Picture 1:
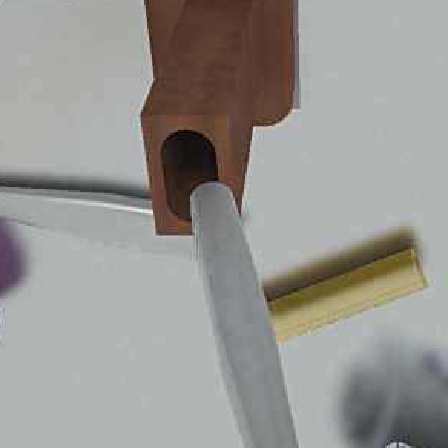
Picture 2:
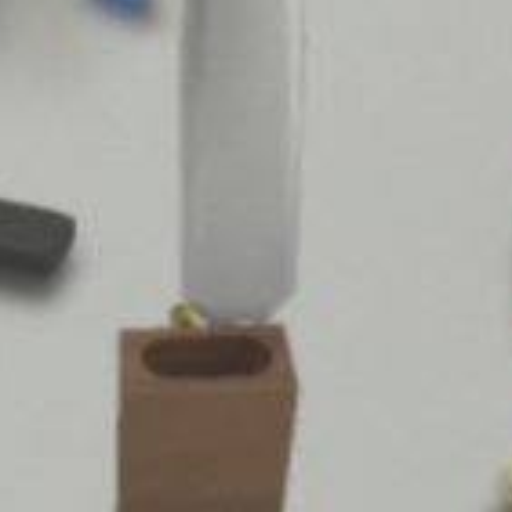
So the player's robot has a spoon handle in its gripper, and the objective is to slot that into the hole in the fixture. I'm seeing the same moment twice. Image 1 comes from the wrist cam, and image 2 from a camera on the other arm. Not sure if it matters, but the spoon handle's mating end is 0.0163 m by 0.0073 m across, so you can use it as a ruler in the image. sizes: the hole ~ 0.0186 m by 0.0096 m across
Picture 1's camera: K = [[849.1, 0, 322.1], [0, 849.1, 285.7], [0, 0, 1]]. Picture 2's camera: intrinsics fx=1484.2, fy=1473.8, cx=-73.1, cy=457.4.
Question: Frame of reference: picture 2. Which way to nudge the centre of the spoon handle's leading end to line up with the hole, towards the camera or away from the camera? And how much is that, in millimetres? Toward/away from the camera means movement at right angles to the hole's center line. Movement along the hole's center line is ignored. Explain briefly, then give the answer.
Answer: Picture 2: leading end at [237, 317], hole at [206, 356]
Picture 1: leading end at [210, 212], hole at [190, 178]
Let g be the gap along the axis, d the offset away from picture 2's camera, and s the offset to the right in picture 2
s ≈ 3.8 mm
In picture 2 it looks 5.9 mm out along the axis: 0.78 g + 0.62 d - 0.01 s = 5.9
In picture 1 it looks 4.8 mm across the axis (right is positive): 0.99 d + 0.14 s = 4.8
Solving: g = 4.2 mm, d = 4.3 mm
=> towards, 4.3 mm
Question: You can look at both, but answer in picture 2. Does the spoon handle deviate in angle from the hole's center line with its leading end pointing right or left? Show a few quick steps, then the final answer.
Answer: Leading end at [237, 317]
30 mm back along its center line: [240, 108]
If it were straight, that would be at [254, 129]
The difference has a component of 14.7 px left
At about 7.87 px/mm, that's 14.7 / 7.87 = 1.9 mm
Its back end leans asin(1.9 / 30) = 4° that way, so its leading end points right
=> right
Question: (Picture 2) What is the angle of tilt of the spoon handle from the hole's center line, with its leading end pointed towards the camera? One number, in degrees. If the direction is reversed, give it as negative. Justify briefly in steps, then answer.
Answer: Leading end at [237, 317]
30 mm back along its center line: [240, 108]
If it were straight, that would be at [254, 129]
The difference has a component of 26.2 px away from the camera
At about 3.87 px/mm, that's 26.2 / 3.87 = 6.8 mm
Its back end leans asin(6.8 / 30) = 13° that way, so its leading end points towards the camera
=> +13
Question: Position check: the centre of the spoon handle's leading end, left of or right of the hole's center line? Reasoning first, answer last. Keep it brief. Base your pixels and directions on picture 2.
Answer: Leading end at [237, 317], hole at [206, 356]
Gap along the axis ≈ 4.2 mm
Pushed straight in, it lands at [235, 340]
Its miss has a component of 27.5 px right
Scale that way ≈ 7.15 px/mm
Offset = 27.5 / 7.15 = 3.8 mm
=> right
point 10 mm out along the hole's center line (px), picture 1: [183, 208]
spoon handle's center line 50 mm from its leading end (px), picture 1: [261, 406]
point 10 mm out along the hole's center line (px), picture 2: [210, 300]
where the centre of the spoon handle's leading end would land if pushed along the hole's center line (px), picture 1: [213, 200]
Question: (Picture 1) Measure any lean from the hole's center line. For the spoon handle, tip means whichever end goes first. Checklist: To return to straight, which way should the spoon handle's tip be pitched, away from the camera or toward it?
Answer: The tip should be pitched 5° toward the camera.
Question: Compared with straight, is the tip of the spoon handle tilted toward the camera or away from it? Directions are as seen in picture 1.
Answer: The tip is tilted 5° away from the camera.
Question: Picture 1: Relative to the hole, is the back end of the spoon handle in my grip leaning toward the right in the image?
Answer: Yes
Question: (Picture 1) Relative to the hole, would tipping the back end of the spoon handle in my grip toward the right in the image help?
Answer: No
